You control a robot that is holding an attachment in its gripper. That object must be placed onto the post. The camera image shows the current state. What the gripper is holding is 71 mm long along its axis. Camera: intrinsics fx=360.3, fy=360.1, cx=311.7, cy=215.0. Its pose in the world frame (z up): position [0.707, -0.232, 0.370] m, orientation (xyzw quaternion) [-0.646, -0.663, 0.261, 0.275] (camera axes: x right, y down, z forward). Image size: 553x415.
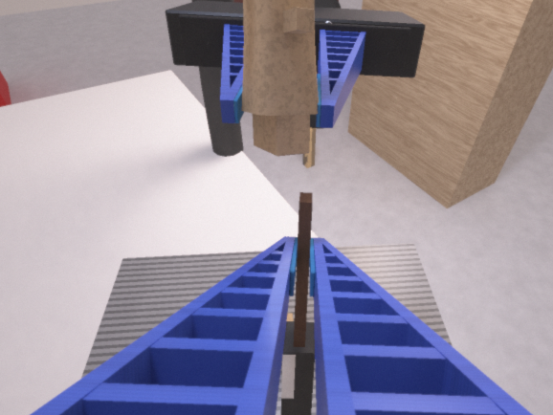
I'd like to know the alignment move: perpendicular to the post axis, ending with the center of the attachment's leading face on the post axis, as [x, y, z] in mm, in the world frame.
[0.1, 8.8, -0.2]
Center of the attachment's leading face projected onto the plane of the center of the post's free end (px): [279, 195]

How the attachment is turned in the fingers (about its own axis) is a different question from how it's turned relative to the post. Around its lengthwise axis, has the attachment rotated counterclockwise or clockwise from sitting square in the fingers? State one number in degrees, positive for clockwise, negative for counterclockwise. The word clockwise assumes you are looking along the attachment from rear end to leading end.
-29

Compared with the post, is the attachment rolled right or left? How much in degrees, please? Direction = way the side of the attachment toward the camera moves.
29° right

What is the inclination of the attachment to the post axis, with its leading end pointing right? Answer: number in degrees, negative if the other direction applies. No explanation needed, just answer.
2

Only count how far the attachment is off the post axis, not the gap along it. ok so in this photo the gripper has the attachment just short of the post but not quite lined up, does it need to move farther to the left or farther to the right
farther to the right

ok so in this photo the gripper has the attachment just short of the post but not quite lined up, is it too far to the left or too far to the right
too far to the left

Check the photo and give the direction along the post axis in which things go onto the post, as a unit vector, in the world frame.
[0.47, -0.02, -0.88]
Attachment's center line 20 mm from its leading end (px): [279, 81]
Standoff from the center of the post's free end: 15.2 mm
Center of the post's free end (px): [306, 197]

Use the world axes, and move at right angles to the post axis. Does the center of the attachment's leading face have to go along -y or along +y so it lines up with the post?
+y

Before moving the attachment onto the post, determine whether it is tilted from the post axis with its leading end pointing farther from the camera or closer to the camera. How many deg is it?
3° farther
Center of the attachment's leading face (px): [280, 149]
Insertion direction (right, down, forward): [-0.05, 0.95, 0.30]

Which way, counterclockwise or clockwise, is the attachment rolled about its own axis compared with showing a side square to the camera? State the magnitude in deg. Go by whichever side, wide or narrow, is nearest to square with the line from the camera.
24° counterclockwise
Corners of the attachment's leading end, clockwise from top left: [252, 145], [283, 143], [310, 153], [276, 156]
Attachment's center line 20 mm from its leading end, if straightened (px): [281, 82]
